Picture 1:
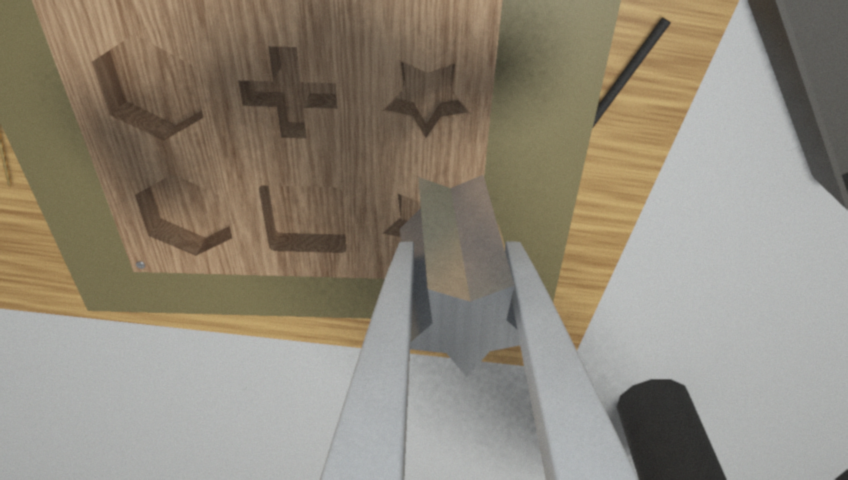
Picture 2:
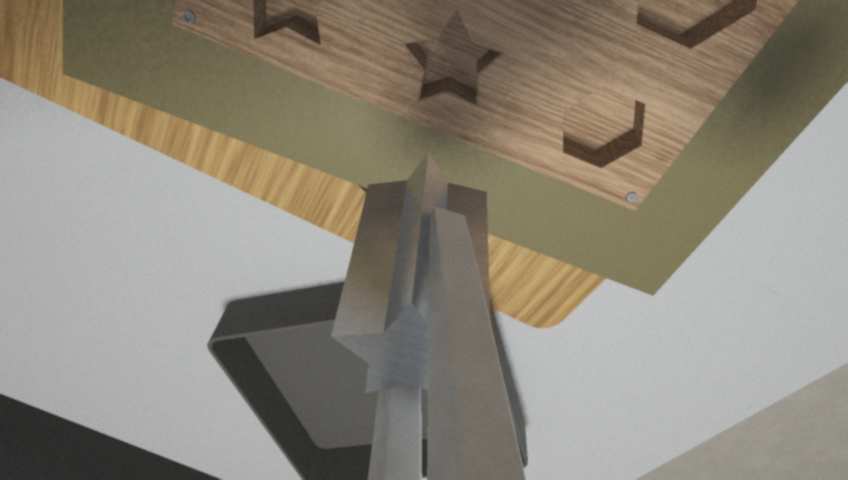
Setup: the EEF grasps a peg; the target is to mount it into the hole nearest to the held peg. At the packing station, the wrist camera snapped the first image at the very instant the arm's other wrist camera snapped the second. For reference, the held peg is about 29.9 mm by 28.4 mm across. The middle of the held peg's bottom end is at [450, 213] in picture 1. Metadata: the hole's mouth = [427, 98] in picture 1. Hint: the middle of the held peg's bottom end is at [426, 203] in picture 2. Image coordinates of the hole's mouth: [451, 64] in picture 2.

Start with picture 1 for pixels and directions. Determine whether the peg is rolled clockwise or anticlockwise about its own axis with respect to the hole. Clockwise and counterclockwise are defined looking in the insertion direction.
anticlockwise
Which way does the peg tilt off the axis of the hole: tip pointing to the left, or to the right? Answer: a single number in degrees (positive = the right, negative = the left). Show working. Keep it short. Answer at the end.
Tip at [450, 213]
30 mm back along its center line: [460, 277]
If it were straight, that would be at [452, 280]
The difference has a component of 7.6 px to the right
At about 3.96 px/mm, that's 7.6 / 3.96 = 1.9 mm
Its rear end leans asin(1.9 / 30) = 4° that way, so its tip points to the left
Answer: -4
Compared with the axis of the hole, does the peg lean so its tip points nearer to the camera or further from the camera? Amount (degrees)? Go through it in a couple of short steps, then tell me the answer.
If it were straight, the peg would be seen about 35° from end-on
It's seen about 33° from end-on
Its rear end leans 35 - 33 = 2° nearer to the camera, so its tip points further from the camera
Answer: 2 degrees further
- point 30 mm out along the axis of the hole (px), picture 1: [426, 131]
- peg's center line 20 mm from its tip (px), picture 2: [421, 256]
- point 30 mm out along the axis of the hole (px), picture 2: [447, 97]
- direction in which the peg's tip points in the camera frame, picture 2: [0.07, -0.65, 0.75]
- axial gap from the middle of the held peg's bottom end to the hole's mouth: 82.3 mm
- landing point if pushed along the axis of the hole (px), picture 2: [442, 82]
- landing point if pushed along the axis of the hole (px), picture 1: [445, 99]
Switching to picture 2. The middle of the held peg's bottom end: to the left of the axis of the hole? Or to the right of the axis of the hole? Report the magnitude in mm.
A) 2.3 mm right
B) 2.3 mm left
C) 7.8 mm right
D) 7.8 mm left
B
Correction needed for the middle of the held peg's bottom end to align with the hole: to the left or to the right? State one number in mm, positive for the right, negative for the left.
2.3
